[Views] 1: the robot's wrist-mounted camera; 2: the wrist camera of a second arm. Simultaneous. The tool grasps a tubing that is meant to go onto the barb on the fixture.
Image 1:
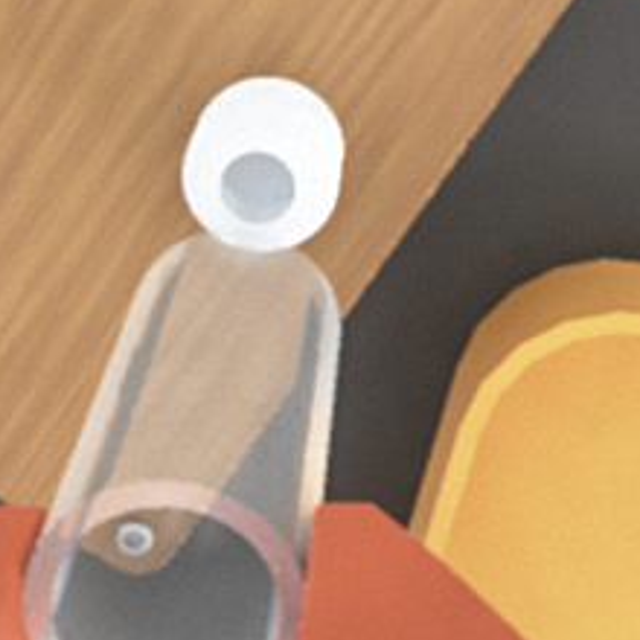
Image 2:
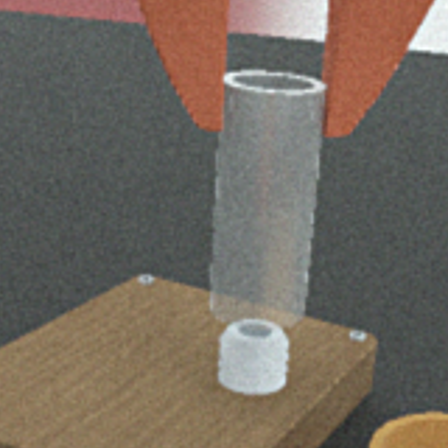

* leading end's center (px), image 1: (236, 325)
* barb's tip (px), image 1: (258, 187)
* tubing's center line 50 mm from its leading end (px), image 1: (169, 594)
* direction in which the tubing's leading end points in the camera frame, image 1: [0.01, -0.26, 0.97]
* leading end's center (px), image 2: (257, 311)
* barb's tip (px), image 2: (255, 330)
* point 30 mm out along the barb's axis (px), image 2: (263, 213)
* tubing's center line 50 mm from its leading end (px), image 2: (273, 92)
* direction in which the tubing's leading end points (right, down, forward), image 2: [-0.09, 0.89, 0.44]
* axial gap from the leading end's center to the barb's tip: 10.3 mm
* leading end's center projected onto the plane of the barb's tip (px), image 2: (254, 351)
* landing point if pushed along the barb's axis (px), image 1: (246, 286)
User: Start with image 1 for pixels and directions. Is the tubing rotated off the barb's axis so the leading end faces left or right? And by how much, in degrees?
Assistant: 0°
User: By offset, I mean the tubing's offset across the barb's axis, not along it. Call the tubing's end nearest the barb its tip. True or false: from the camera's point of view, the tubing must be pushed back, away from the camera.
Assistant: False
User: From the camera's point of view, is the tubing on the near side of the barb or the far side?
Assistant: The far side.
